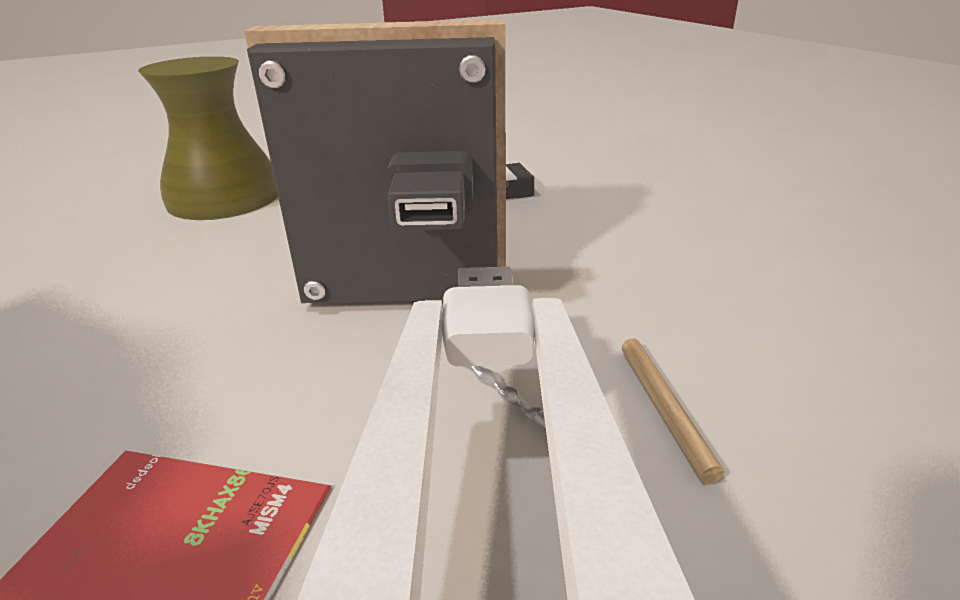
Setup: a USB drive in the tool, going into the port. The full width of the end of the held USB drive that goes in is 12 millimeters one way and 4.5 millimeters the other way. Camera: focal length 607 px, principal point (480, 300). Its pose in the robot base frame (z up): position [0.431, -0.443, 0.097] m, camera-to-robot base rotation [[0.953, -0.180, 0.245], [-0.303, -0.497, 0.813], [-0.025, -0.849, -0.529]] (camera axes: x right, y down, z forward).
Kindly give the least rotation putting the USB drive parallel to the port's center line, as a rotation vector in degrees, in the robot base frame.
[2, -1, -1]
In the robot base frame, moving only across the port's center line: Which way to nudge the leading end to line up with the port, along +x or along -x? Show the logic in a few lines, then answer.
Move right ≈ -14.5 mm, along [0.95, -0.30, -0.11]
Move farther from the camera ≈ -11.0 mm, along [-0.11, 0.03, -0.99]
x: -14.5 × 0.95 + -11.0 × -0.11 = -12.6 mm
Answer: -x
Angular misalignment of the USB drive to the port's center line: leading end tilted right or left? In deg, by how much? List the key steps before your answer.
Leading end at (484, 275)
20 mm back along its center line: (487, 322)
If it were straight, that would be at (485, 324)
The difference has a component of 1.8 px right
At about 4.98 px/mm, that's 1.8 / 4.98 = 0.4 mm
Its back end leans asin(0.4 / 20) = 1° that way, so its leading end points left
Answer: left, 1°
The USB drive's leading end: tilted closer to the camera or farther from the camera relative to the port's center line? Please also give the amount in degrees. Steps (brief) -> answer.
If it were straight, the USB drive would be seen about 30° from end-on
It's seen about 28° from end-on
Its back end leans 30 - 28 = 2° closer to the camera, so its leading end points farther from the camera
Answer: farther, 2°
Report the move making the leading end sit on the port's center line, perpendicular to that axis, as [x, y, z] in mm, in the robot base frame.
[-12.5, 4.0, 12.6]
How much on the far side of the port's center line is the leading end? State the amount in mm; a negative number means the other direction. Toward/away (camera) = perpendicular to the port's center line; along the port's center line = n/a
11.0
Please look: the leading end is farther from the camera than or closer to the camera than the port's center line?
farther
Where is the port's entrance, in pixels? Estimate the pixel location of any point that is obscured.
(426, 211)
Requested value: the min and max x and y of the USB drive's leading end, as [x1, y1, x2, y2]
[458, 265, 511, 285]
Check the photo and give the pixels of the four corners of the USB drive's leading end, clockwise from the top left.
(458, 267), (511, 265), (510, 283), (459, 285)
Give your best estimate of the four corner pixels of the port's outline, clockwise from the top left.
(398, 202), (452, 201), (453, 220), (400, 221)
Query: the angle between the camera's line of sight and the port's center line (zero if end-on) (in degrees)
24°
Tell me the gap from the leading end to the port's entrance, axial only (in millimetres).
8.1 mm
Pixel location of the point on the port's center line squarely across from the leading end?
(423, 226)
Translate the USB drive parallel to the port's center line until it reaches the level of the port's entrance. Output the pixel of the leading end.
(484, 258)
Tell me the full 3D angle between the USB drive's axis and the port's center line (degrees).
2°
